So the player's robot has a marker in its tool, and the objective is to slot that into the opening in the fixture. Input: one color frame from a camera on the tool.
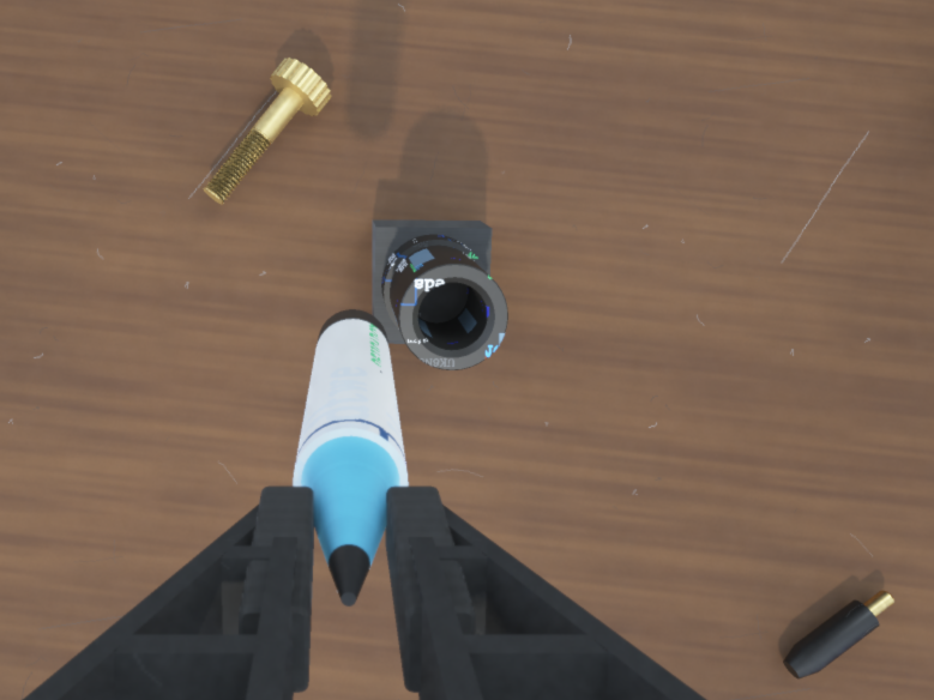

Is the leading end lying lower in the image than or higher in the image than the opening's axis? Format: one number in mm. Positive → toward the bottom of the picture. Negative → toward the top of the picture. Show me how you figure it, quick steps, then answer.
Leading end at (352, 342), opening at (453, 317)
Gap along the axis ≈ 32.8 mm
Pushed straight in, it lands at (349, 316)
Its miss has a component of 1.3 px toward the top of the picture
Scale that way ≈ 3.17 px/mm
Offset = 1.3 / 3.17 = 0.4 mm
Answer: -0.4
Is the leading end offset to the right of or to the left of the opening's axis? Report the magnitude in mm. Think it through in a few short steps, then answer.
Leading end at (352, 342), opening at (453, 317)
Gap along the axis ≈ 32.8 mm
Pushed straight in, it lands at (349, 316)
Its miss has a component of 103.8 px left
Scale that way ≈ 3.24 px/mm
Offset = 103.8 / 3.24 = 32.0 mm
Answer: left, 32.0 mm
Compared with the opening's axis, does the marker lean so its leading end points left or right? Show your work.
Leading end at (352, 342)
50 mm back along its center line: (351, 399)
If it were straight, that would be at (358, 399)
The difference has a component of 7.1 px left
At about 4.65 px/mm, that's 7.1 / 4.65 = 1.5 mm
Its tail end leans asin(1.5 / 50) = 2° that way, so its leading end points right
Answer: right
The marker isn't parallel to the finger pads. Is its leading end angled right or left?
right
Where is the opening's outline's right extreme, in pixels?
(488, 317)
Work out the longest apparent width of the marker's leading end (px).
62 px
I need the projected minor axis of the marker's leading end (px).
60 px
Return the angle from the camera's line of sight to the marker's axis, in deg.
14 degrees
